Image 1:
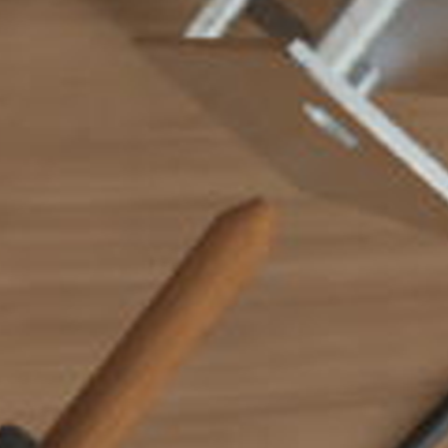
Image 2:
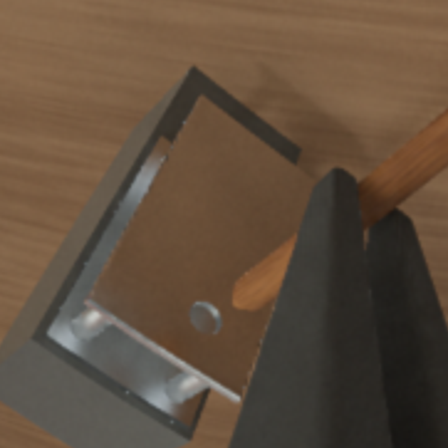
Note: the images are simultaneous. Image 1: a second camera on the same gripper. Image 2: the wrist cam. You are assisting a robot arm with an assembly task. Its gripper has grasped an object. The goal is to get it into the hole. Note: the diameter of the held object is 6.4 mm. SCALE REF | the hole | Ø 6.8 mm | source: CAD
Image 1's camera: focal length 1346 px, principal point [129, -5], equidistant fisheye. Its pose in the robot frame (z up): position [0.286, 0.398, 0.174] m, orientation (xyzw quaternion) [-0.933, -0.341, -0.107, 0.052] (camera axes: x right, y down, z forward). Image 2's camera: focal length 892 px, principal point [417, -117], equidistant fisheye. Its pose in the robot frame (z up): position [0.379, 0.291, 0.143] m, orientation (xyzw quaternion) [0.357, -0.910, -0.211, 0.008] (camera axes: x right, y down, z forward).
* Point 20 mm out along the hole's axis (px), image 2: [265, 276]
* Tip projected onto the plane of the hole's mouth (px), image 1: [328, 121]
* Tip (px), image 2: [237, 302]
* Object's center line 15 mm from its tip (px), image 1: [175, 320]
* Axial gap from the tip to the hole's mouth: 10.5 mm
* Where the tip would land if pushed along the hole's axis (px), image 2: [207, 323]
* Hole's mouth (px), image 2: [205, 318]
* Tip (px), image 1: [266, 202]
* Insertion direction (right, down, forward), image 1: [0.62, -0.76, 0.17]
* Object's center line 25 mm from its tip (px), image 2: [320, 239]
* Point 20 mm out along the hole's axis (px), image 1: [211, 279]
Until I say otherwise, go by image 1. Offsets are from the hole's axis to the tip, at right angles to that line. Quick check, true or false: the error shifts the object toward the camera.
True
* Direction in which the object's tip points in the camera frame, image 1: [0.61, -0.78, 0.15]
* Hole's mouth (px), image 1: [331, 126]
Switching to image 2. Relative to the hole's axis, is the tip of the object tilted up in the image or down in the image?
Down
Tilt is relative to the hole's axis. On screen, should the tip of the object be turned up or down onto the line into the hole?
up
